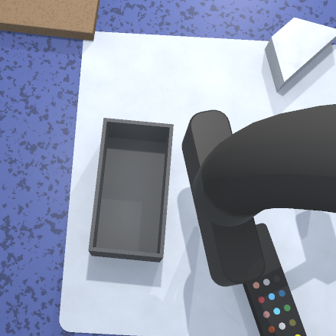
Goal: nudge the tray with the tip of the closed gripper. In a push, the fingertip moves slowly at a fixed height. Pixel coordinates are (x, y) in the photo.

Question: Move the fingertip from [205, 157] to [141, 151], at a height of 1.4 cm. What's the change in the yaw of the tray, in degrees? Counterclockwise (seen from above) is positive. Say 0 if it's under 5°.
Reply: 22
